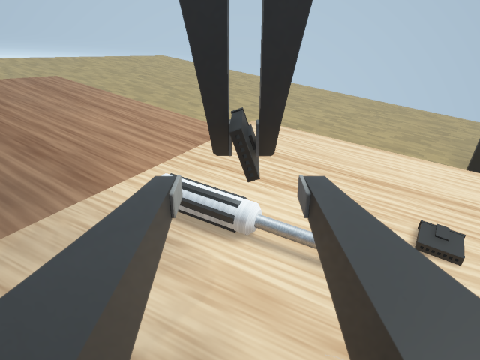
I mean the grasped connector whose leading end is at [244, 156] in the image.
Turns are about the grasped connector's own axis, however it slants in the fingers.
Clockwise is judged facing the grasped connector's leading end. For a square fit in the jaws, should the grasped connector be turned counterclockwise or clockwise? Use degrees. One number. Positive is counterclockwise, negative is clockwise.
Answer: -20
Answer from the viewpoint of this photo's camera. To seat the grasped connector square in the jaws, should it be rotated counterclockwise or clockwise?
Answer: clockwise
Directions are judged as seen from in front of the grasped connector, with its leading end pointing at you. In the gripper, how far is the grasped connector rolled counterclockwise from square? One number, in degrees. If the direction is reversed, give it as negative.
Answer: +20
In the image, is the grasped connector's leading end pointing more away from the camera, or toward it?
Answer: toward
